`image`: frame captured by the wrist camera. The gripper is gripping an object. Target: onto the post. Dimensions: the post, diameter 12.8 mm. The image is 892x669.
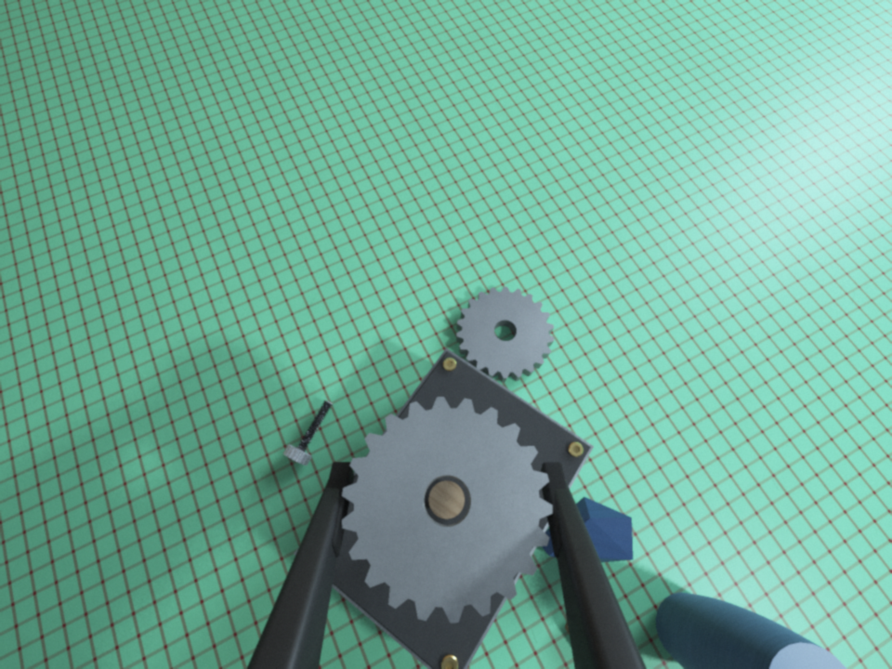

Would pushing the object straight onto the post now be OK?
Yes. It's lined up and straight, so guide it straight on.
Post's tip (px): (446, 499)
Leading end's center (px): (446, 500)
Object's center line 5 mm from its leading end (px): (446, 500)
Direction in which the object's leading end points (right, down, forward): [0.00, 0.35, 0.94]
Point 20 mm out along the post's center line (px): (446, 499)
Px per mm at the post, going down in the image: 3.0
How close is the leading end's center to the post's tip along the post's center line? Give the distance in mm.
Unclear from nearly end-on: roughly 27 to 45 mm. A side view would settle it.
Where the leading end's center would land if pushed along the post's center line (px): (446, 499)
